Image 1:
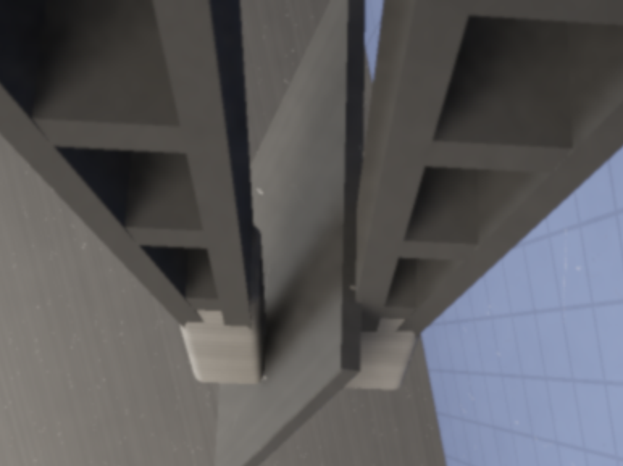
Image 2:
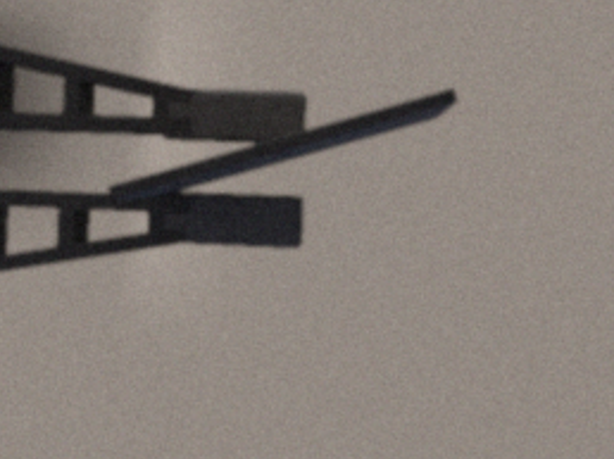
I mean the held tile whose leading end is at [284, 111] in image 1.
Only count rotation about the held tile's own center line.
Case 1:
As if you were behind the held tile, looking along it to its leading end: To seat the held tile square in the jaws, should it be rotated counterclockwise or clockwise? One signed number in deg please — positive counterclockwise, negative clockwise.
17.8
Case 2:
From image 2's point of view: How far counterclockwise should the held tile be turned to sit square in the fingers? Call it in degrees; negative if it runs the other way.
-17.8
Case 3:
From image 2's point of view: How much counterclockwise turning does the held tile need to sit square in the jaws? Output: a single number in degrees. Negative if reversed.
-17.8
